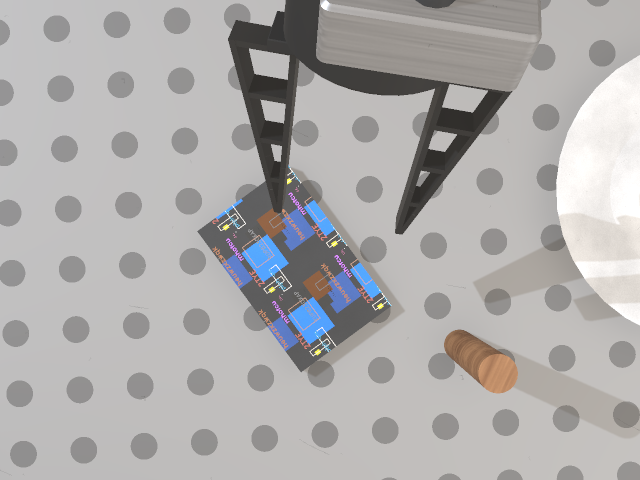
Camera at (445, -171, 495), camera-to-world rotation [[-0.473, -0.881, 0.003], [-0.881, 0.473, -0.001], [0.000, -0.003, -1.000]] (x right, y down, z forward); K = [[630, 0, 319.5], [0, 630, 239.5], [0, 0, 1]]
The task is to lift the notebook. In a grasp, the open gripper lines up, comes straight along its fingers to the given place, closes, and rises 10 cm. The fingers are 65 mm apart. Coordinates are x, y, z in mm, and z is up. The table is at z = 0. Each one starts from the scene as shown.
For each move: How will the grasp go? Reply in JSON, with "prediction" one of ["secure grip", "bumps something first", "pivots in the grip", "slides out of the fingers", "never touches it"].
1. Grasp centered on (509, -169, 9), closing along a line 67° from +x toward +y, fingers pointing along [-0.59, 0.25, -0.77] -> {"prediction": "slides out of the fingers"}
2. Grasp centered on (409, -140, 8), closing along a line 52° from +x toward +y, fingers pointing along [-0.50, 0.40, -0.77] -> {"prediction": "bumps something first"}
